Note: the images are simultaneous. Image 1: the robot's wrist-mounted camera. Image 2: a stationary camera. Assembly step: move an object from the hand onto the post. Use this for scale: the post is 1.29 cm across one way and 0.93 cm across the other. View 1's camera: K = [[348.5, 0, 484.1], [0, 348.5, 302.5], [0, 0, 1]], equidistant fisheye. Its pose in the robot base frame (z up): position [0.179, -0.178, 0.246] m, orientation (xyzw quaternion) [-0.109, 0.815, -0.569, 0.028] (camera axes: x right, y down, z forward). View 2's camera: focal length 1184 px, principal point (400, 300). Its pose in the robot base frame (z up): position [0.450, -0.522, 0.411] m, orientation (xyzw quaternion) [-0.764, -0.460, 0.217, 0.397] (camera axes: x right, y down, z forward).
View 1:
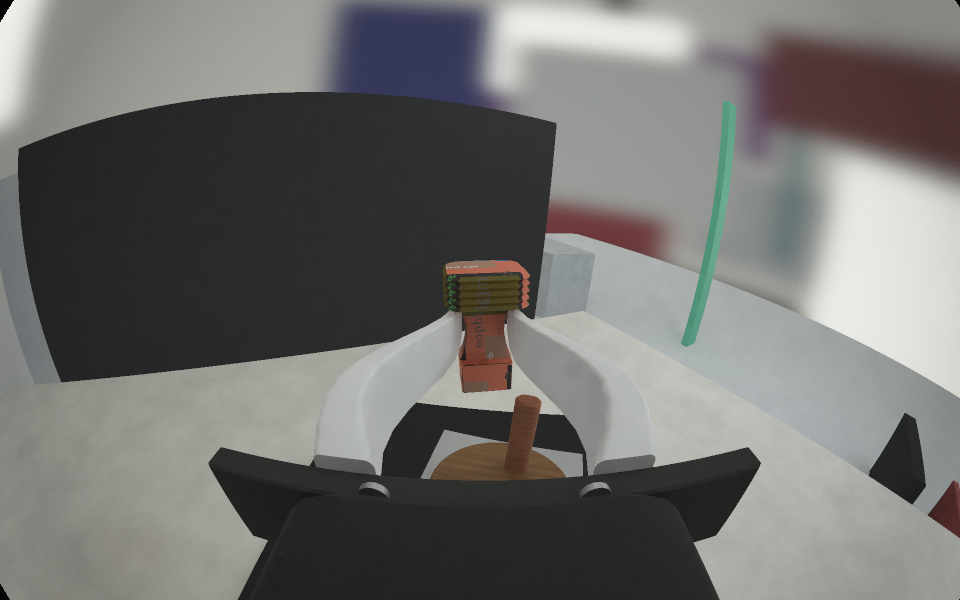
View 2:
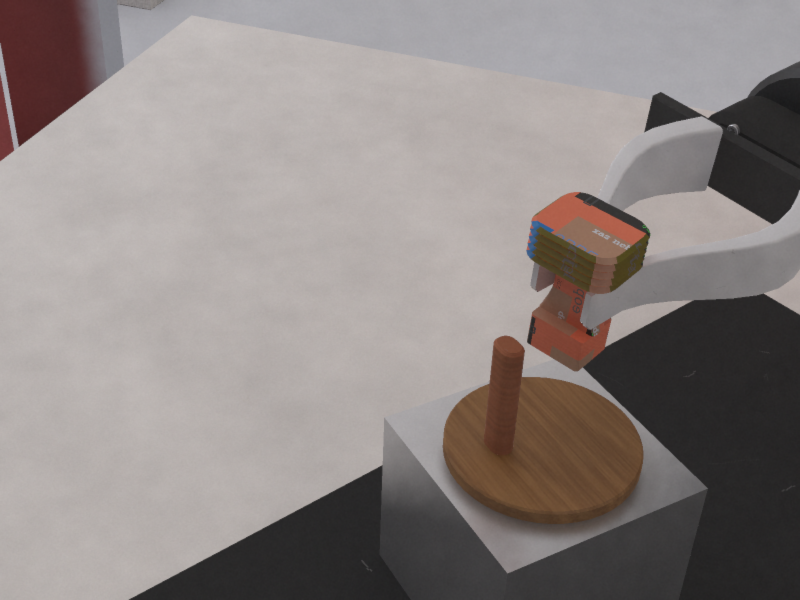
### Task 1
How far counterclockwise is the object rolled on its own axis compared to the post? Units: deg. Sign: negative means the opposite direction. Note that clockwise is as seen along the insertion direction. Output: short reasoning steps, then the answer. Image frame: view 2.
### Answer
Across its lower end, its midline runs from (540, 330) to (591, 360)
Matched to the post, that would run from (548, 326) to (583, 364)
So it's rolled about 20° counterclockwise
Answer: 20

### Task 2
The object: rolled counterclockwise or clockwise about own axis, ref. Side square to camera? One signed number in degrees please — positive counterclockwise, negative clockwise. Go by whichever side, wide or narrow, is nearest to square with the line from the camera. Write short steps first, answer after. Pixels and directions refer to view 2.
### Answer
Across its lower end, its midline runs from (540, 330) to (591, 360)
Square to the camera, that would run from (534, 338) to (596, 351)
So it's rolled about 27° clockwise
Answer: -27

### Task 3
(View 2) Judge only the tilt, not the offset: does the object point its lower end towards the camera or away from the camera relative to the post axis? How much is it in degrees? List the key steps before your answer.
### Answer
Lower end at (565, 345)
50 mm back along its center line: (590, 229)
If it were straight, that would be at (583, 223)
The difference has a component of 5.5 px towards the camera
At about 1.66 px/mm, that's 5.5 / 1.66 = 3.3 mm
Its tail end leans asin(3.3 / 50) = 4° that way, so its lower end points away from the camera
Answer: 4° away

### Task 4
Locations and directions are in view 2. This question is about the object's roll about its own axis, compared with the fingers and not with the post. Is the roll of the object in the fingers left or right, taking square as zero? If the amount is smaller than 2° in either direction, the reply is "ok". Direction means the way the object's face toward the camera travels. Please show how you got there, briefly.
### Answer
Across its lower end, its midline runs from (540, 330) to (591, 360)
Square in the fingers, that would run from (543, 328) to (588, 362)
So it's rolled about 8° right
Answer: right

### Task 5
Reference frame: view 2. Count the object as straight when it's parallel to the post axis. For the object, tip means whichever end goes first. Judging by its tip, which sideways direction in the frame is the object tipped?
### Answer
Left

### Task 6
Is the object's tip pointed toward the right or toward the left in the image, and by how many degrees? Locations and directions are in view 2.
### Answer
Toward the left, 3°

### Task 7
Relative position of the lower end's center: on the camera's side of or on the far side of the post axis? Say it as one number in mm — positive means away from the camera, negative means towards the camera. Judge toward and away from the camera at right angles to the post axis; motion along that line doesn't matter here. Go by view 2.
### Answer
-11.4

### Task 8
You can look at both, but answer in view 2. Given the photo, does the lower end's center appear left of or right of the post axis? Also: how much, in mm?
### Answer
19.6 mm right

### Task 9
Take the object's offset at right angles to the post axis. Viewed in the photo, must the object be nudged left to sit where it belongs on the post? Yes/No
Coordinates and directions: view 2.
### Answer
Yes

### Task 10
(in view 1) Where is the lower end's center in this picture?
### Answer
(484, 380)

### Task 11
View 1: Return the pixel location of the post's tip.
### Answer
(528, 399)

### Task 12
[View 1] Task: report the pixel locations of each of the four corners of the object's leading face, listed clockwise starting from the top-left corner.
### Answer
(459, 372), (504, 369), (511, 389), (462, 393)

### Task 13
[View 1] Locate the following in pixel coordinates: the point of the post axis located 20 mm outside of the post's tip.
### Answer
(534, 364)

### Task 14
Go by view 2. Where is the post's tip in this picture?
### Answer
(509, 344)

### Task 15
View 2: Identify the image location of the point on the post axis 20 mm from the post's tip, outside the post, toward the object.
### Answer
(514, 299)

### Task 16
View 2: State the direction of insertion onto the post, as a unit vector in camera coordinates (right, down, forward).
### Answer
[-0.03, 0.81, 0.59]

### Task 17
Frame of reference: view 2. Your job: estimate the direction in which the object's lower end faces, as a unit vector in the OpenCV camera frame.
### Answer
[-0.07, 0.76, 0.65]

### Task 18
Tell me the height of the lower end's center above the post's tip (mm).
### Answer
11.7

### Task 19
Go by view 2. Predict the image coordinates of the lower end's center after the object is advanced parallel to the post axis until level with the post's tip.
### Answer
(561, 371)

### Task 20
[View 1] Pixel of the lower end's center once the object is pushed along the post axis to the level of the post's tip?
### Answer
(482, 401)
